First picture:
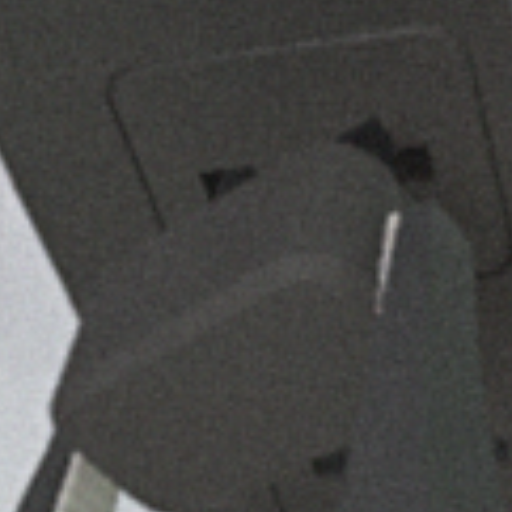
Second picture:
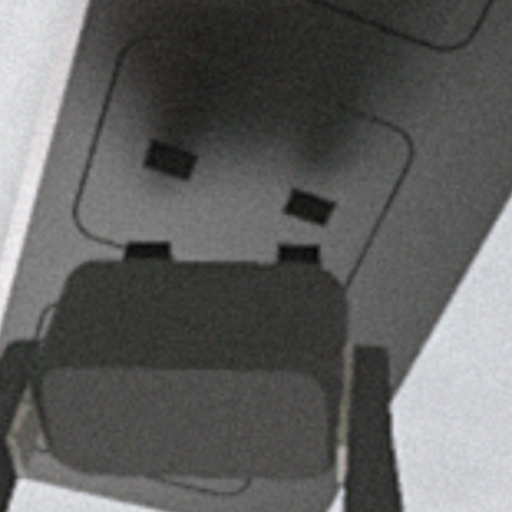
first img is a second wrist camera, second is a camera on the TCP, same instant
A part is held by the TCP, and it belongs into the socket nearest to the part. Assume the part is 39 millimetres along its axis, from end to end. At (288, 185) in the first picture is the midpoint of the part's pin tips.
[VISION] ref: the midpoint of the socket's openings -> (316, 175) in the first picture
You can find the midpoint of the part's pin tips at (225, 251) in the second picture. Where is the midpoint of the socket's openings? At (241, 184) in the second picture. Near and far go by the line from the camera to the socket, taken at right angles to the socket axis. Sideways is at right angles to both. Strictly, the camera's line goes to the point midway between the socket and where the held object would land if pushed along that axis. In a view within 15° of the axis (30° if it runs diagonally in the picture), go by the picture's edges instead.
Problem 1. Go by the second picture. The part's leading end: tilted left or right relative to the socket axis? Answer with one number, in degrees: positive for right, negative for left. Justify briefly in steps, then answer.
Leading end at (225, 251)
30 mm back along its center line: (197, 381)
If it were straight, that would be at (214, 386)
The difference has a component of 17.4 px left
At about 7.83 px/mm, that's 17.4 / 7.83 = 2.2 mm
Its rear end leans asin(2.2 / 30) = 4° that way, so its leading end points right
Final answer: 4
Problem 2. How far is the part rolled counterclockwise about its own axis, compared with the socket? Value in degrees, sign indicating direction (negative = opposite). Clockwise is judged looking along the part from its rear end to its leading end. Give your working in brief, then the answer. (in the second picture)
Across its leading end, its midline runs from (130, 249) to (321, 253)
Matched to the socket, that would run from (132, 217) to (315, 284)
So it's rolled about 23° counterclockwise
Final answer: 23
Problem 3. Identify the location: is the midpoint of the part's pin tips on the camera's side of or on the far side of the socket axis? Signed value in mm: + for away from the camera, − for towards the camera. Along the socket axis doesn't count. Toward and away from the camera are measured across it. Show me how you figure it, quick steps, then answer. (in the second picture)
The second picture: leading end at (225, 251), socket at (241, 184)
The first picture: leading end at (288, 185), socket at (316, 175)
Let g be the gap along the axis, d the offset away from the second picture's camera, and s the offset to the right in the second picture
s ≈ -1.5 mm
In the second picture it looks 9.9 mm out along the axis: 0.53 g + 0.85 d + 0.01 s = 9.9
In the first picture it looks 2.1 mm out along the axis: 0.59 g - 0.57 d + 0.57 s = 2.1
Solving: g = 10.2 mm, d = 5.3 mm
Final answer: 5.3
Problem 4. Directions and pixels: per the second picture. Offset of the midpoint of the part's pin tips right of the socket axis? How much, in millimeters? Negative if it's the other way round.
-1.5
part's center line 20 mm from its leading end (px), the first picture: (264, 290)
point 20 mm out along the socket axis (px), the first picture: (284, 275)
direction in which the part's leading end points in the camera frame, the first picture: [0.02, -0.67, 0.75]
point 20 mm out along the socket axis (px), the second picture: (235, 262)
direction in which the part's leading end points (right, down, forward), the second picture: [0.02, -0.67, 0.75]
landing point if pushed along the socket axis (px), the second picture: (229, 213)
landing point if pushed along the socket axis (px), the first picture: (304, 137)
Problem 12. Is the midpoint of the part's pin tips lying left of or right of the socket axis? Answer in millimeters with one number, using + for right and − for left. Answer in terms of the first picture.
-2.8
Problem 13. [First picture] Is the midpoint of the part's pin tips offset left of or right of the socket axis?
left
